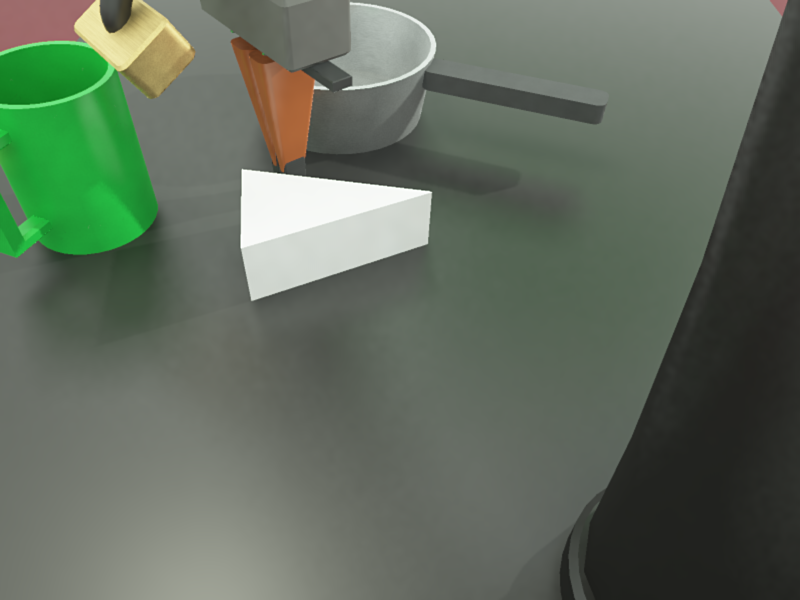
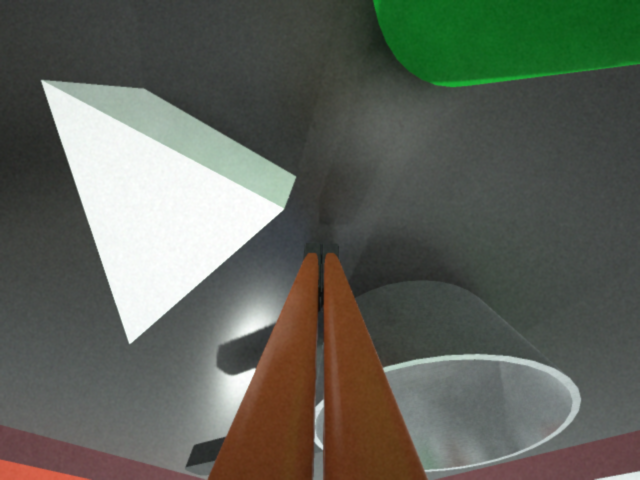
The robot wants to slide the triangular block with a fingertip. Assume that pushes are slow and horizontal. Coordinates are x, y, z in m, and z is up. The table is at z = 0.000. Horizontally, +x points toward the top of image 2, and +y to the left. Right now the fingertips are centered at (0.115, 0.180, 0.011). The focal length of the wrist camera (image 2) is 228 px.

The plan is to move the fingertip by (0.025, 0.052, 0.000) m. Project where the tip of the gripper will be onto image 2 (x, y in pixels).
(214, 212)

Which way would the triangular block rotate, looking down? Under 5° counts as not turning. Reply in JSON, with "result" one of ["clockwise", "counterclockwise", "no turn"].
{"result": "counterclockwise"}
